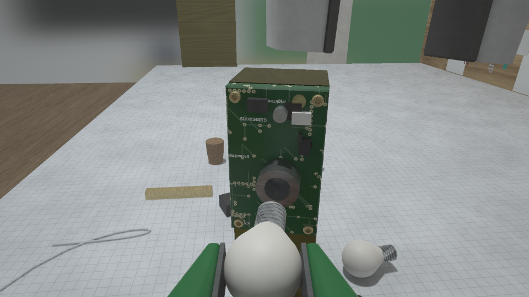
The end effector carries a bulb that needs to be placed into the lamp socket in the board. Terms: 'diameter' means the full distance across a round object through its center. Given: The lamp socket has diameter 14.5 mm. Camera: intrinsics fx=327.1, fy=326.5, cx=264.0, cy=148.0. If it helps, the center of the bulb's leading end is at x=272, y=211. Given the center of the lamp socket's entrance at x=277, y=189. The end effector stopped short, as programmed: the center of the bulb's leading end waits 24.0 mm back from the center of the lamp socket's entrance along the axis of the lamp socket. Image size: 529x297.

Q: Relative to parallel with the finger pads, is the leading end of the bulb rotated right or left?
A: Right
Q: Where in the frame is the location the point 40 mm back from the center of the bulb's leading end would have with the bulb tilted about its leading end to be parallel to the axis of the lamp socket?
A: x=258, y=275
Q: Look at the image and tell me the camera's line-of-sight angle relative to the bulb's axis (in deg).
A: 43 degrees
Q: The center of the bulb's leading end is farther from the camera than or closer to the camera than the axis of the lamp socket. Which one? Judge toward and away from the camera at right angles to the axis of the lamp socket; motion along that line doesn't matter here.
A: Closer
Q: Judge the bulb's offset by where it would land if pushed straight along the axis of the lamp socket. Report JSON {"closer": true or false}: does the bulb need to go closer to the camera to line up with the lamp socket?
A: {"closer": false}
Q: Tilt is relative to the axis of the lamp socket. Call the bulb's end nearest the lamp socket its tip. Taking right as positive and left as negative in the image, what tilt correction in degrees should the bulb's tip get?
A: 2°
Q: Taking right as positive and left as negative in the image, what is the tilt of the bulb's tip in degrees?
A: -2°
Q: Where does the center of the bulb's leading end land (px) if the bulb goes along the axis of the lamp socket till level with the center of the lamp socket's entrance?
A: x=277, y=186
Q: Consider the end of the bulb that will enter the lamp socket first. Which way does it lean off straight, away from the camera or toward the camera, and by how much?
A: Toward the camera, 8°
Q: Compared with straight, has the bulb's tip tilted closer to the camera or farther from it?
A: Closer to the camera.
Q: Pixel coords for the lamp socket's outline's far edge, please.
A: x=274, y=200
